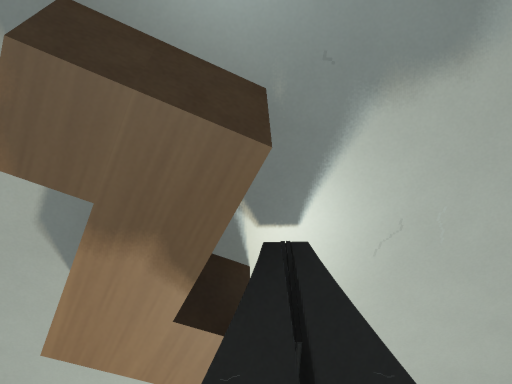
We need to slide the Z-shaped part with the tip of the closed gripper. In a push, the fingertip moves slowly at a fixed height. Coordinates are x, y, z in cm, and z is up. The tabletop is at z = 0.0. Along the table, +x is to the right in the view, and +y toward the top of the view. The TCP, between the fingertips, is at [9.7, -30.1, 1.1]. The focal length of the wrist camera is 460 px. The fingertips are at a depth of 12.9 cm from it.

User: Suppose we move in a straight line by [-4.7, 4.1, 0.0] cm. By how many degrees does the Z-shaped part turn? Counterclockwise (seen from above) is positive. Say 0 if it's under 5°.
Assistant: 28

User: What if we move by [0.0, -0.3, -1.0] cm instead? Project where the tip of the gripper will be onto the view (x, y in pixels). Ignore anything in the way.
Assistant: [281, 242]

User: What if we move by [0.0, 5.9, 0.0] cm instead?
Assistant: [294, 46]
